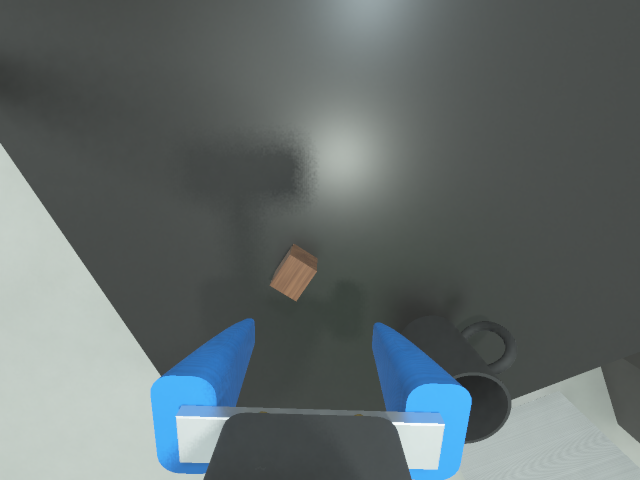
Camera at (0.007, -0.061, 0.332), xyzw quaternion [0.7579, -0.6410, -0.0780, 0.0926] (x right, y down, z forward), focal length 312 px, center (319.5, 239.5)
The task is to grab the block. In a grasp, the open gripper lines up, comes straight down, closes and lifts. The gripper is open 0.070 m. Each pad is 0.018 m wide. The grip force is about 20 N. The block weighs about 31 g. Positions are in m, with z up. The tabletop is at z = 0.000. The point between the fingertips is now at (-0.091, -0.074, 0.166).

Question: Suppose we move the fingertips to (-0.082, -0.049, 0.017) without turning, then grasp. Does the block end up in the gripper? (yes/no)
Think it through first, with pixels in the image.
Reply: Open fingertips: (261, 245) and (328, 247)
Their height above the table: 0.017 m
Way in: clear.
The fingers overlap it by 0.026 m from their tips.
They meet a corner or a slope.
That's too steep for friction to hold.
Answer: no

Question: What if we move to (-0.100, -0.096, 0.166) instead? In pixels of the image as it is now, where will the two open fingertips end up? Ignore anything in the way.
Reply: (289, 350) and (404, 354)

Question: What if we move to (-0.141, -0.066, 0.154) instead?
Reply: (237, 387) and (342, 390)

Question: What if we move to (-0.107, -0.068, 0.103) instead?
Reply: (261, 307) and (349, 310)

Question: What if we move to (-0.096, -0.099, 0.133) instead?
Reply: (299, 318) and (399, 322)
